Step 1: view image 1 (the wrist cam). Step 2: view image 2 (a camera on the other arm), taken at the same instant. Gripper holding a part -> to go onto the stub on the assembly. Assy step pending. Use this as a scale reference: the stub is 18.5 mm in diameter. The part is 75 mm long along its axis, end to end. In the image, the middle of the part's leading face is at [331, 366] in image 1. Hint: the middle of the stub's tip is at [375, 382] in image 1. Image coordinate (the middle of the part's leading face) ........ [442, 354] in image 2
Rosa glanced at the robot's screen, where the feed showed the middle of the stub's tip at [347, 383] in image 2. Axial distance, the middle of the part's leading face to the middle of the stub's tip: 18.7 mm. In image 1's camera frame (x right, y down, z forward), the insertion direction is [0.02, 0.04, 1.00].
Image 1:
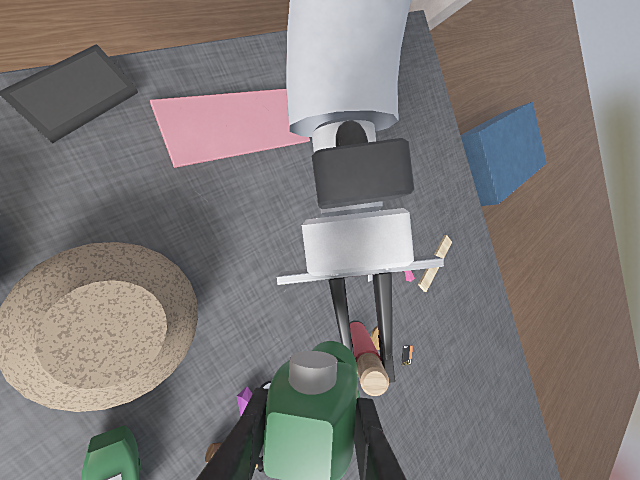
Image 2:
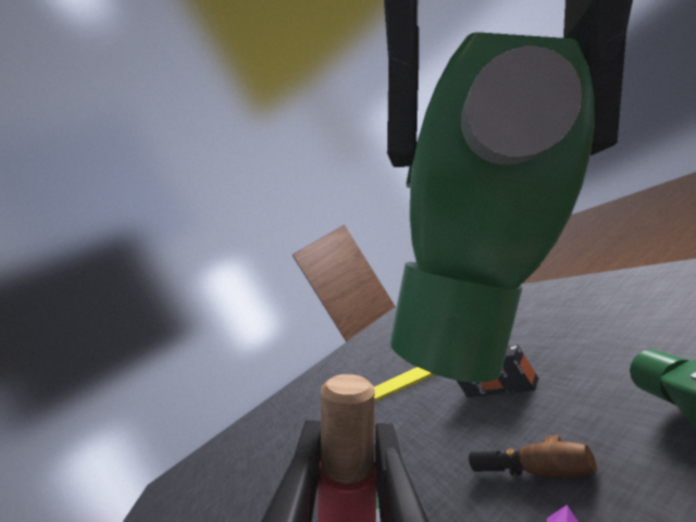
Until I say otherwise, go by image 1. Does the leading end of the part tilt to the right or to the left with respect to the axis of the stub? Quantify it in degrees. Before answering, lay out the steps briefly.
Leading end at [331, 366]
50 mm back along its center line: [313, 410]
If it were straight, that would be at [334, 413]
The difference has a component of 19.6 px to the left
At about 2.42 px/mm, that's 19.6 / 2.42 = 8.1 mm
Its rear end leans asin(8.1 / 50) = 9° that way, so its leading end points to the right
=> right, 9 degrees
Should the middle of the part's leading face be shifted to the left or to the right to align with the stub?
right
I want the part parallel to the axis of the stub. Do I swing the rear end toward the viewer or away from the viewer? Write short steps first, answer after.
Leading end at [331, 366]
50 mm back along its center line: [313, 410]
If it were straight, that would be at [334, 413]
The difference has a component of 6.6 px toward the viewer
At about 2.48 px/mm, that's 6.6 / 2.48 = 2.7 mm
Its rear end leans asin(2.7 / 50) = 3° that way, so its leading end points away from the viewer
=> away
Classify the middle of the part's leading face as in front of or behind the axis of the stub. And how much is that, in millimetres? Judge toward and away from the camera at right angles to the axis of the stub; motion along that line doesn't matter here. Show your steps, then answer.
Image 1: leading end at [331, 366], stub at [375, 382]
Image 2: leading end at [442, 354], stub at [347, 383]
Let g be the gap along the axis, d the offset away from image 1's camera, and s the offset to the right in image 1
s ≈ -23.4 mm
In image 1 it looks -15.7 mm out along the axis: 0.42 g + 0.9 d + 0.12 s = -15.7
In image 2 it looks 7.6 mm out along the axis: 0.9 g + 0.44 d - 0.04 s = 7.6
Solving: g = 18.7 mm, d = -23.0 mm
=> in front, 23.0 mm
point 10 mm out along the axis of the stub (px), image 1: [378, 390]
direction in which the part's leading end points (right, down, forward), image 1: [0.19, 0.05, 0.98]
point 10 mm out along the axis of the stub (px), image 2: [348, 355]
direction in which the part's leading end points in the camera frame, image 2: [-0.17, 0.98, 0.13]
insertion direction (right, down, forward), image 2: [-0.01, 1.00, 0.09]
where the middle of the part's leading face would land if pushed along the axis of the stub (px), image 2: [440, 420]
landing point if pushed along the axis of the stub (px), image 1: [331, 354]
